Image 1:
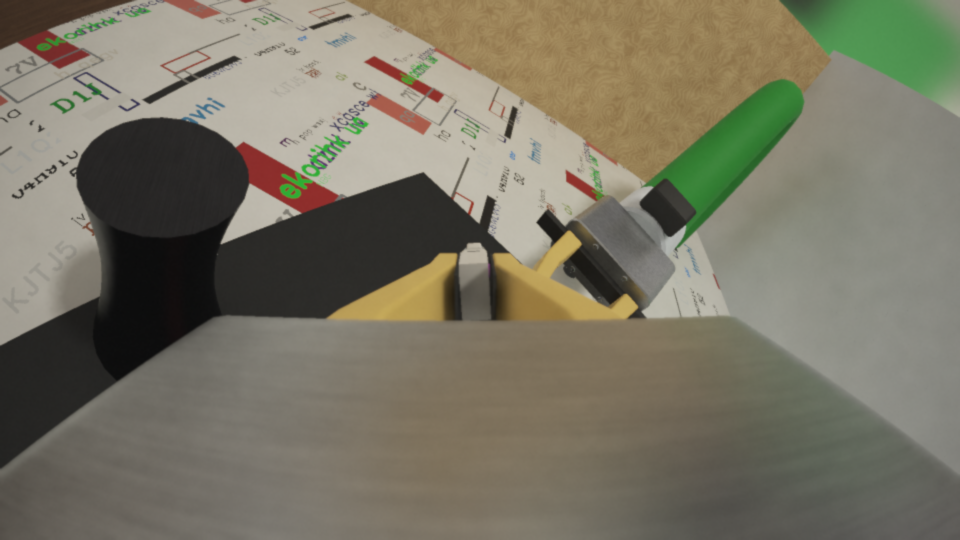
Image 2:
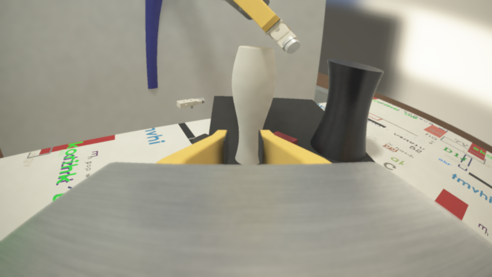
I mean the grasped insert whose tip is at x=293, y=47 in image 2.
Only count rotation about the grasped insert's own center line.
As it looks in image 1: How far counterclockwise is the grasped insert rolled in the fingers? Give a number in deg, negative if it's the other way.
3
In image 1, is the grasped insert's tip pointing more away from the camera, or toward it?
away
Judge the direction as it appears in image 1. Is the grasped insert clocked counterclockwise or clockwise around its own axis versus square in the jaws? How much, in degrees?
counterclockwise, 3°
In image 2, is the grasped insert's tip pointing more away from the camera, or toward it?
toward
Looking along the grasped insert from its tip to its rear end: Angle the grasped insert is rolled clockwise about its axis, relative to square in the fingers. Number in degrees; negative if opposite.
3
